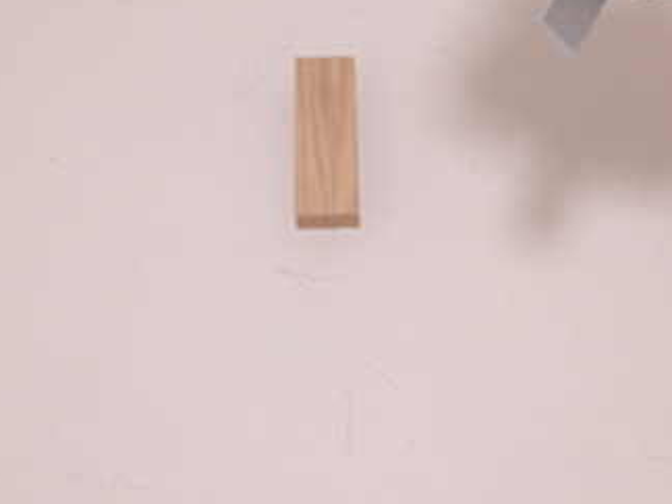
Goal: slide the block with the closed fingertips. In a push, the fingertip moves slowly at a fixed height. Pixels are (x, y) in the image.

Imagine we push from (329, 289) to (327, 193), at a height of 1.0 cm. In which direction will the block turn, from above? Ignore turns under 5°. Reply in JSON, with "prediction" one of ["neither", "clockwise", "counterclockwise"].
{"prediction": "neither"}
